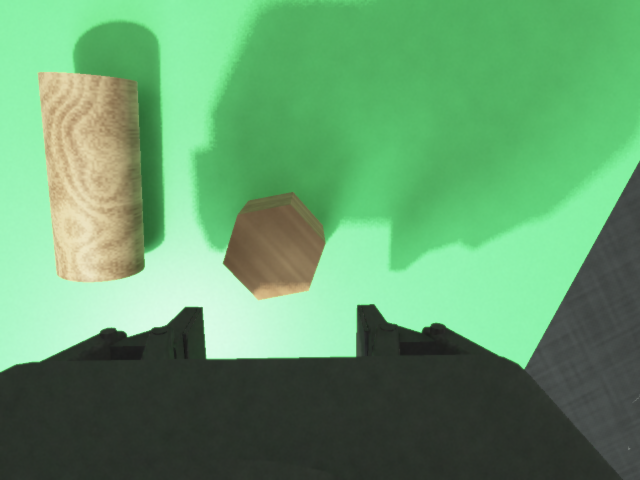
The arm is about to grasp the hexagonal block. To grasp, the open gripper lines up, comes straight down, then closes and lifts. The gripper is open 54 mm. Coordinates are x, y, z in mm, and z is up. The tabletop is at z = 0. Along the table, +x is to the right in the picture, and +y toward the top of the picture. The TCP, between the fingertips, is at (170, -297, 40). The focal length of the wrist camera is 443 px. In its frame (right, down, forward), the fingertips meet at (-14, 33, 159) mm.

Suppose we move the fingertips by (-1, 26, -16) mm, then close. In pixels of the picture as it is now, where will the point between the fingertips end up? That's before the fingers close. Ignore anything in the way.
(280, 251)

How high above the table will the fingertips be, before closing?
24 mm

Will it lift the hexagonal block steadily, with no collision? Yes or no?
Yes

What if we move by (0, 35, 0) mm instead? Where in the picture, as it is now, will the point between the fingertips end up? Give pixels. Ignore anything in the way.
(278, 238)

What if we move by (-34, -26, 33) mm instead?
(164, 462)

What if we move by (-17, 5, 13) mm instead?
(224, 339)
